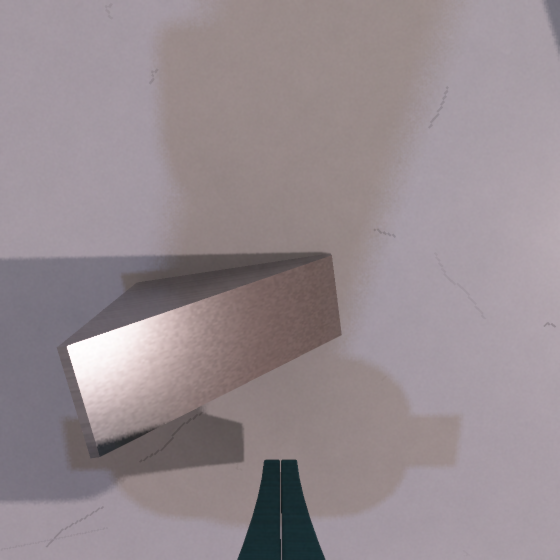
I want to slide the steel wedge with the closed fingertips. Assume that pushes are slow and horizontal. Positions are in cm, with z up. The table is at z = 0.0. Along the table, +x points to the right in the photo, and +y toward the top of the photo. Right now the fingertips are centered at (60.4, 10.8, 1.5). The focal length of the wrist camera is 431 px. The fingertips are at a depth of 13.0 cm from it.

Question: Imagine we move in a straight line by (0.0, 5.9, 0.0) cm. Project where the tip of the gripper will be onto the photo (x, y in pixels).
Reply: (280, 291)

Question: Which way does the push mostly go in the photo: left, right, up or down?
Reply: up

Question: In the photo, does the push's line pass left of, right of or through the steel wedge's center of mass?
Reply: Right of it

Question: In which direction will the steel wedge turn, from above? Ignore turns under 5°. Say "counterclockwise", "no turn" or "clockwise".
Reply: counterclockwise
